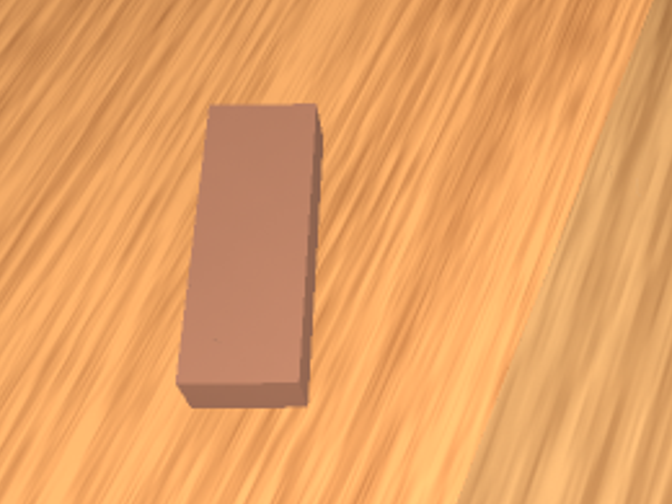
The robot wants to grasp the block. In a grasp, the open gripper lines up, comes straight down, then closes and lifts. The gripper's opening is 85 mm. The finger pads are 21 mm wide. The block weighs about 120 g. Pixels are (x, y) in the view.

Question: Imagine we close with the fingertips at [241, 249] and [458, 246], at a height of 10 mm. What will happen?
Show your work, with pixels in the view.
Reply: Way in: a finger hits the block at [233, 205].
Answer: A finger hits the block on the way in.
